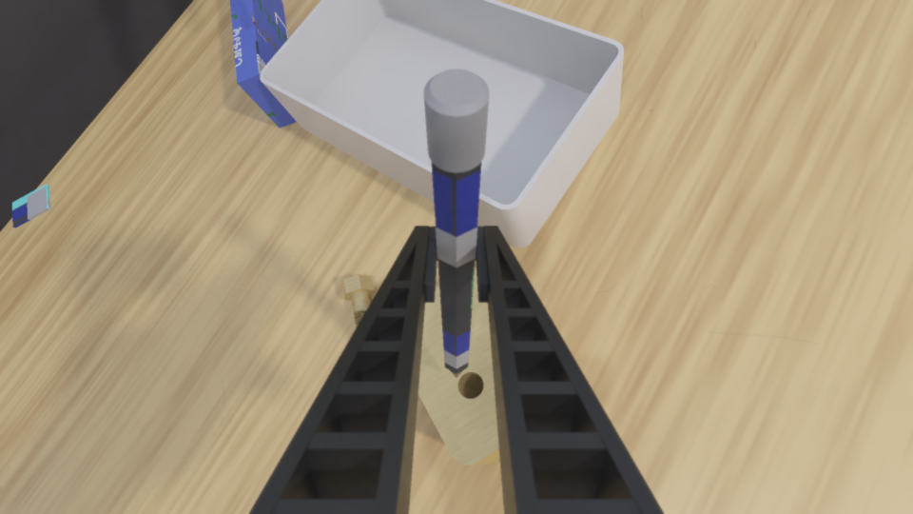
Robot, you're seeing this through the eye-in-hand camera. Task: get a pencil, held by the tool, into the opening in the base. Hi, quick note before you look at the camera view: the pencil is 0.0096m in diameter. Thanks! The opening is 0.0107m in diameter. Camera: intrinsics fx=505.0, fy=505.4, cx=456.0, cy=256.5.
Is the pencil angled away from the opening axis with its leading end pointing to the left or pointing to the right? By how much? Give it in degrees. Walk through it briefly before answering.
Leading end at [456, 376]
50 mm back along its center line: [456, 328]
If it were straight, that would be at [416, 352]
The difference has a component of 37.6 px to the right
At about 3.18 px/mm, that's 37.6 / 3.18 = 11.8 mm
Its back end leans asin(11.8 / 50) = 14° that way, so its leading end points to the left
Answer: 14° left
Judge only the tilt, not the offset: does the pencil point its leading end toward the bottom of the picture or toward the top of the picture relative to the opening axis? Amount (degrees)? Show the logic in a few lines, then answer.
Leading end at [456, 376]
50 mm back along its center line: [456, 328]
If it were straight, that would be at [416, 352]
The difference has a component of 23.0 px toward the top of the picture
At about 3.27 px/mm, that's 23.0 / 3.27 = 7.0 mm
Its back end leans asin(7.0 / 50) = 8° that way, so its leading end points toward the bottom of the picture
Answer: 8° down
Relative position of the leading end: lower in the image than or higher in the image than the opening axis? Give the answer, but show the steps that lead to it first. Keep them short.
Leading end at [456, 376], opening at [470, 385]
Gap along the axis ≈ 9.8 mm
Pushed straight in, it lands at [462, 379]
Its miss has a component of 5.8 px toward the top of the picture
Scale that way ≈ 2.51 px/mm
Offset = 5.8 / 2.51 = 2.3 mm
Answer: higher
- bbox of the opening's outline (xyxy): [458, 372, 483, 398]
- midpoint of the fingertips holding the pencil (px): [456, 234]
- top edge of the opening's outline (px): [470, 372]
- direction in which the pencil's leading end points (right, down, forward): [0.00, 0.50, 0.87]
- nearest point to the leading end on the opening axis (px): [465, 382]
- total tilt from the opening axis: 16°
